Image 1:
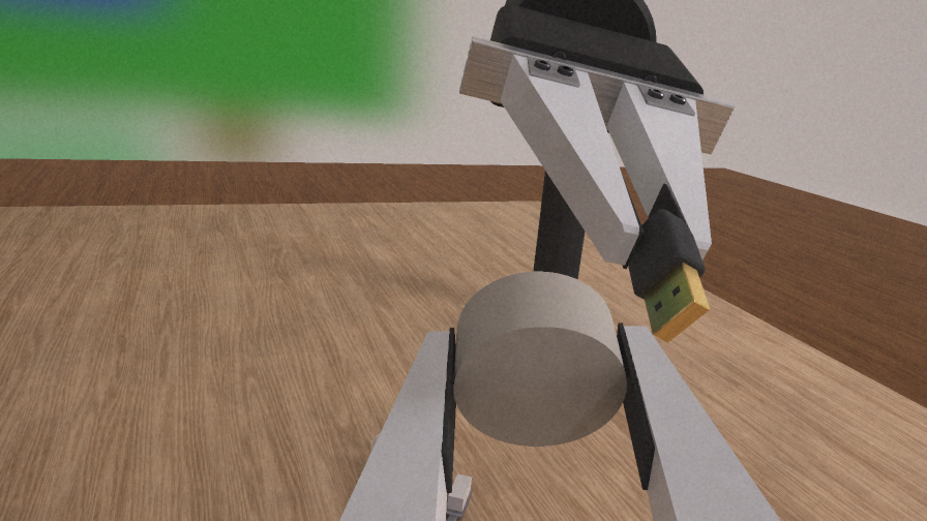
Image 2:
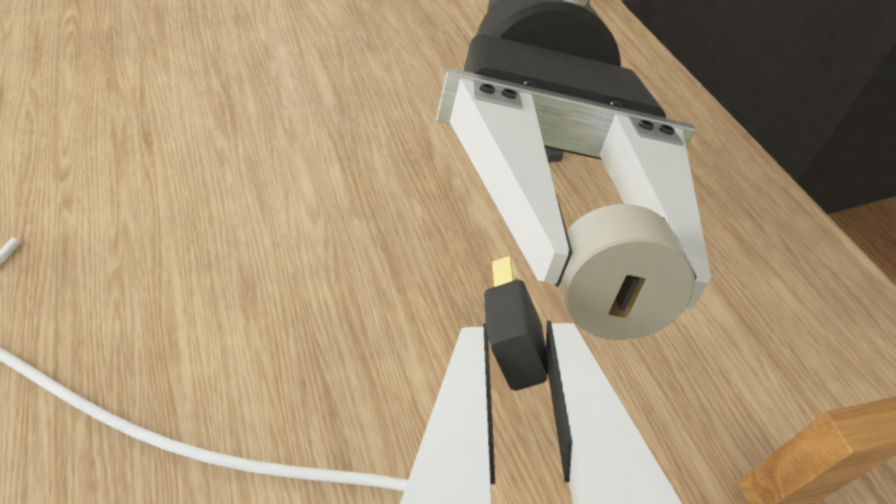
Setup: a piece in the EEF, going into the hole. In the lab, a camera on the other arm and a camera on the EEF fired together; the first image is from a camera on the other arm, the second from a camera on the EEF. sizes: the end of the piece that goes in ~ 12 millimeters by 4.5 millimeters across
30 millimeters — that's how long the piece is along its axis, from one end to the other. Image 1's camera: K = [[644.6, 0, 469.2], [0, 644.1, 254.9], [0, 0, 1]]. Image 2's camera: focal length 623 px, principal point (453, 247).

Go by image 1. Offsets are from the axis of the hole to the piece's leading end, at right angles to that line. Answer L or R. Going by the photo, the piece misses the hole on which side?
R
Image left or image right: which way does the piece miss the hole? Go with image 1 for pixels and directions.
Image right
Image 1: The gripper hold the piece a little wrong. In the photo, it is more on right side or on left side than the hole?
Right side
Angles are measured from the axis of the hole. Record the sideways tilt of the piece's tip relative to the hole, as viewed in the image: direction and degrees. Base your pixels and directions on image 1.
Left, 2.6°
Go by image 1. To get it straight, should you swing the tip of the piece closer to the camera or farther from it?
closer
